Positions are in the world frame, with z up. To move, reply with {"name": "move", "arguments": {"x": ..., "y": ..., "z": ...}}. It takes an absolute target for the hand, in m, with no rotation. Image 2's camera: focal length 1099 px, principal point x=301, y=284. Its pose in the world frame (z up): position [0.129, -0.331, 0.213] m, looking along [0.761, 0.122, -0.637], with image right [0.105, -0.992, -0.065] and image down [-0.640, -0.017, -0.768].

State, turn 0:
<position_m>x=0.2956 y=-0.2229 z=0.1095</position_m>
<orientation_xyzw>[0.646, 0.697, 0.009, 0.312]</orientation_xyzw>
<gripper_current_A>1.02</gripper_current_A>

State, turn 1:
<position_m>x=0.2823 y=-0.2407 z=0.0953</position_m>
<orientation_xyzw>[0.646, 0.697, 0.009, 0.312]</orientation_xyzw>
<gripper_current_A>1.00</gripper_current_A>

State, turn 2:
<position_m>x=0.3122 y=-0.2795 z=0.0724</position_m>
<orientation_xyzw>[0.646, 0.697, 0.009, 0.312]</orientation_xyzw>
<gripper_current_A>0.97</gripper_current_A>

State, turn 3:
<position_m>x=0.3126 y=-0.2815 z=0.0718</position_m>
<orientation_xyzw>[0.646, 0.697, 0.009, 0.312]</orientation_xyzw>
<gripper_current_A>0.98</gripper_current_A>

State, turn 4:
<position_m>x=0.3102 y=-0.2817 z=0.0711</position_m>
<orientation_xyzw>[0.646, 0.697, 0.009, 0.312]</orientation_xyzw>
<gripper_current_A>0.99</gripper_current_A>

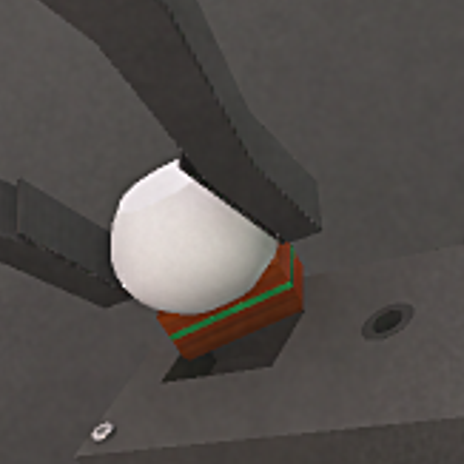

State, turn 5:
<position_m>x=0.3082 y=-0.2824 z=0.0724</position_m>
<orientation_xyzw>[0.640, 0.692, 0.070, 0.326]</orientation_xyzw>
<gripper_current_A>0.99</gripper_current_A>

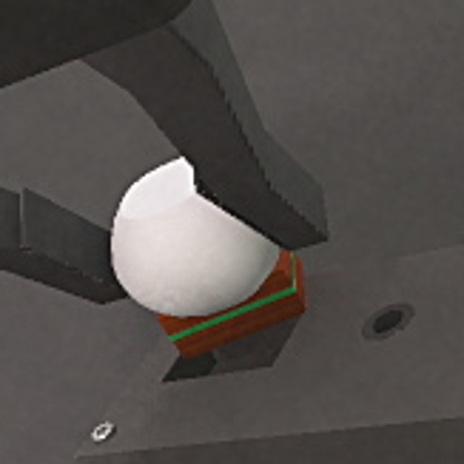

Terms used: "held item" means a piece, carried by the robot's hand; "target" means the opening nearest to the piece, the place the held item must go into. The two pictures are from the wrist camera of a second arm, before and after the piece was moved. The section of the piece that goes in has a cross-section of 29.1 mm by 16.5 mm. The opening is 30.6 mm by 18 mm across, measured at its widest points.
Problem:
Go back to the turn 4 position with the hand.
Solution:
{"name": "move", "arguments": {"x": 0.3102, "y": -0.2817, "z": 0.0711}}
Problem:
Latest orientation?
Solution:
[0.640, 0.692, 0.070, 0.326]
